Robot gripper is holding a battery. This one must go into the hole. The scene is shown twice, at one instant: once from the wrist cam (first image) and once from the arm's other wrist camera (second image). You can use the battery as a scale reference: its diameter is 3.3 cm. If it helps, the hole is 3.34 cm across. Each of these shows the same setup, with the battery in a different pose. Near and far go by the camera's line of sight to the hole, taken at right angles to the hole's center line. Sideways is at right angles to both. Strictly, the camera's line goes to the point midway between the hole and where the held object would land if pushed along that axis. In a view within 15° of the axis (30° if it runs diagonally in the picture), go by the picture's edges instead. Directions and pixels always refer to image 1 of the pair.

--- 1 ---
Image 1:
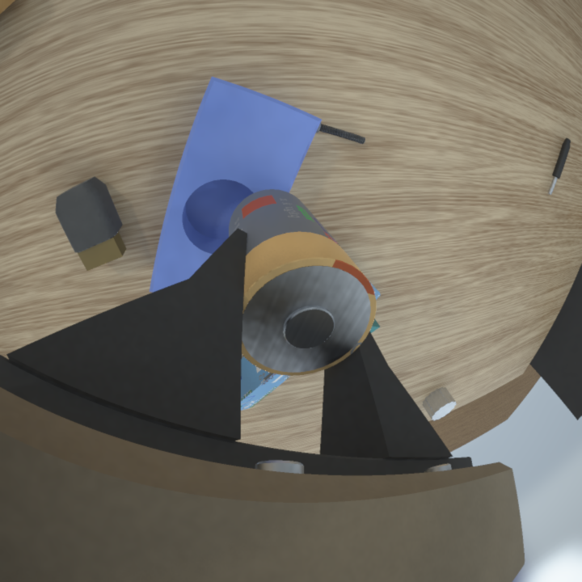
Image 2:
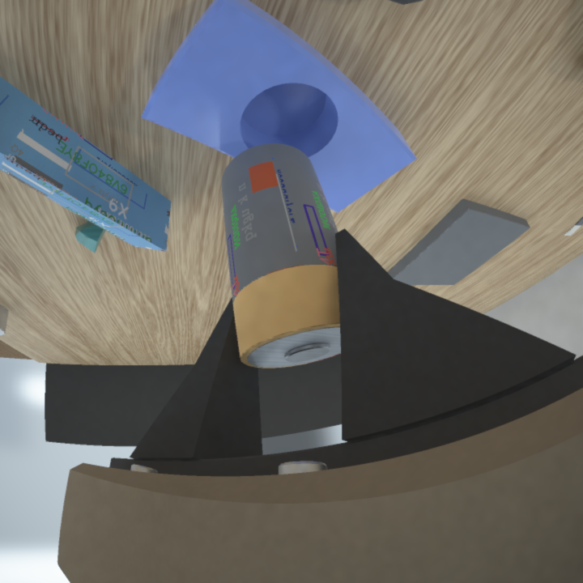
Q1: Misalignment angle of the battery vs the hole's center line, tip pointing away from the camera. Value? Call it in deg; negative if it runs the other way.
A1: +2
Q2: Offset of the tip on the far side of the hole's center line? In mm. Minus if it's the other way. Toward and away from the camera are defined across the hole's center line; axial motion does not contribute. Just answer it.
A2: +7
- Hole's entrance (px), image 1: (222, 218)

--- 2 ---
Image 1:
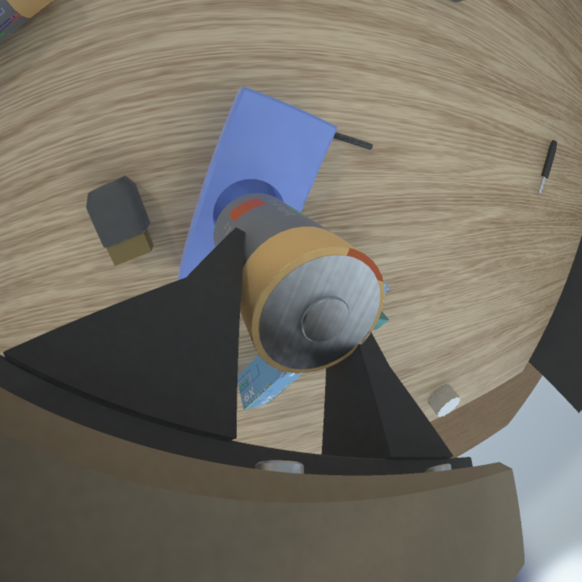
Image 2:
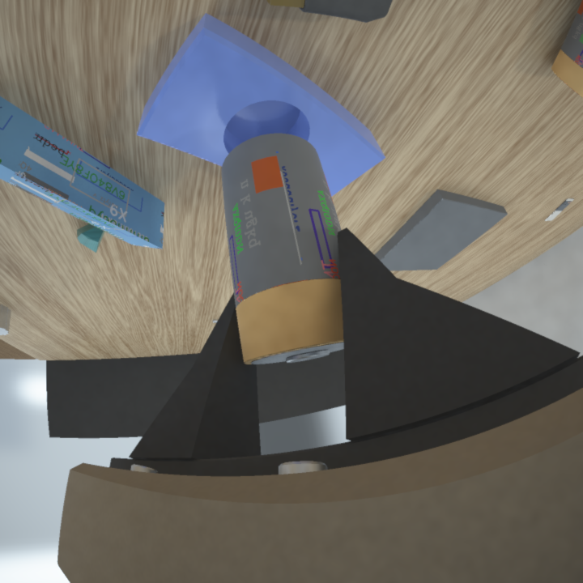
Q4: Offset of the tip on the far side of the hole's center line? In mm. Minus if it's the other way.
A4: +2
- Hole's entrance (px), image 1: (249, 215)

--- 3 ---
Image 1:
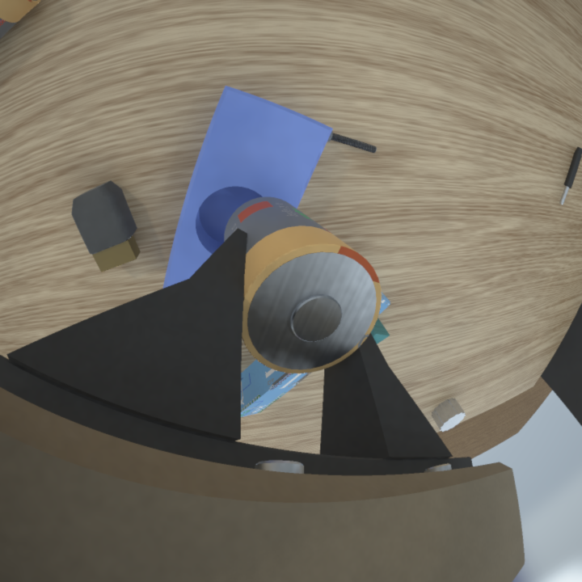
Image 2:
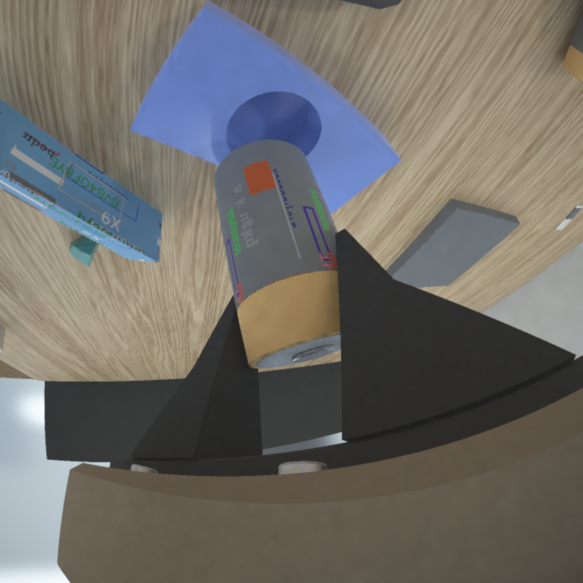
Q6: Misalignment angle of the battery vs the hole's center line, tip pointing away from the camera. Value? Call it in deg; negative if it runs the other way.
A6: +5
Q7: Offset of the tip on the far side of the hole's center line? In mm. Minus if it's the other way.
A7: +4
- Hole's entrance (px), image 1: (234, 224)

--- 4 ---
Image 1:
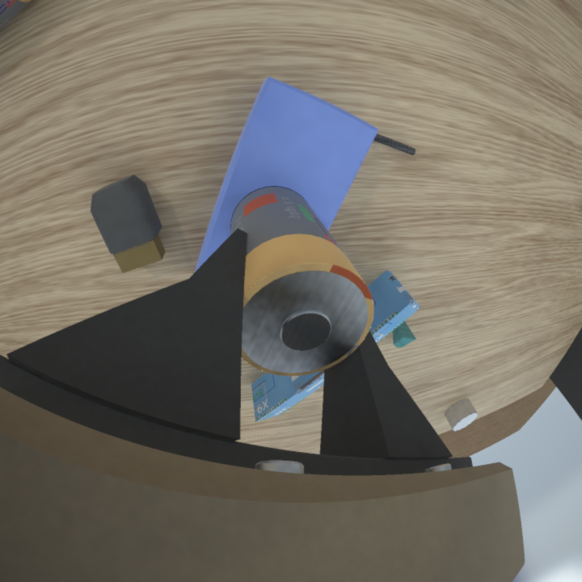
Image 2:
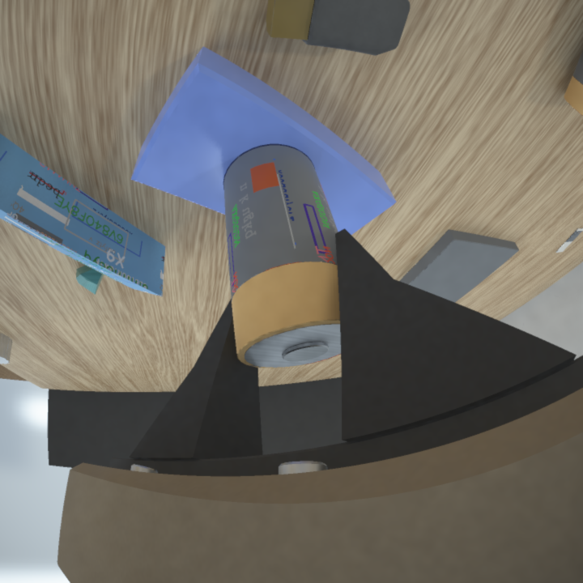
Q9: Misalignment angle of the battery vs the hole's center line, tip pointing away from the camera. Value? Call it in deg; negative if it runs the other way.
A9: 0
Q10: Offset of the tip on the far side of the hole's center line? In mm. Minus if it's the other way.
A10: 0
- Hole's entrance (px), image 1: (272, 226)

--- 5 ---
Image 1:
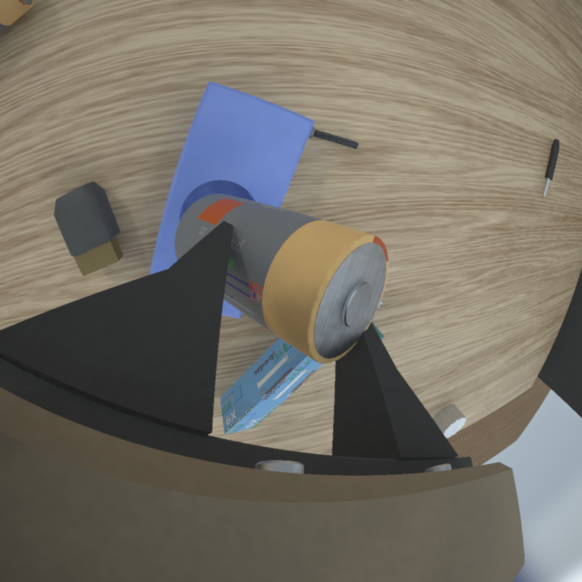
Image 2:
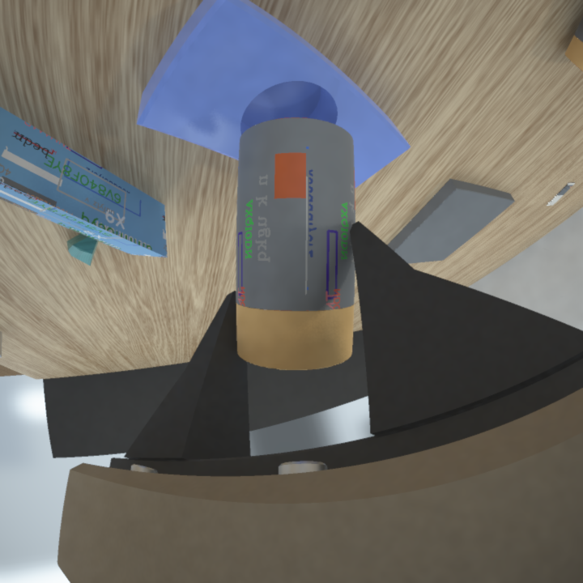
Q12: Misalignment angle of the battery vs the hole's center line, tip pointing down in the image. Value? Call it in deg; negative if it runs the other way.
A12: -3
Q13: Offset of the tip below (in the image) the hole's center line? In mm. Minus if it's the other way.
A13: +3
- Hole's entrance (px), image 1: (219, 220)

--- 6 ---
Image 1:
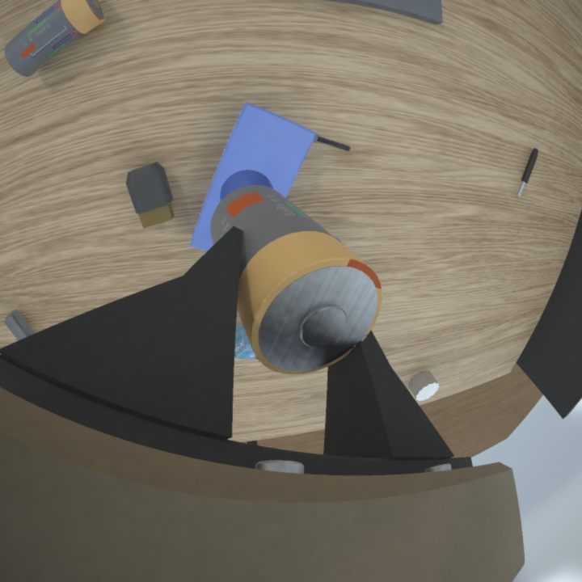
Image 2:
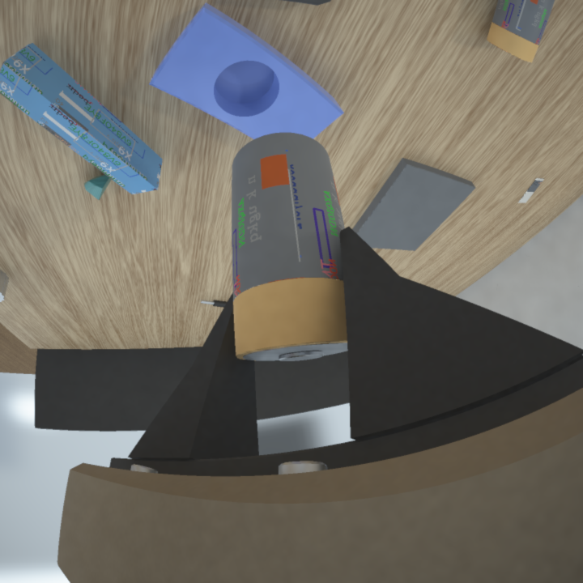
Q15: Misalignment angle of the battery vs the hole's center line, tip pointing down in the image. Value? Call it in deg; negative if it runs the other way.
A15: -3
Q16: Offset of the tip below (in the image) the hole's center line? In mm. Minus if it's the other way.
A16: -5
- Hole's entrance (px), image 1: (247, 196)
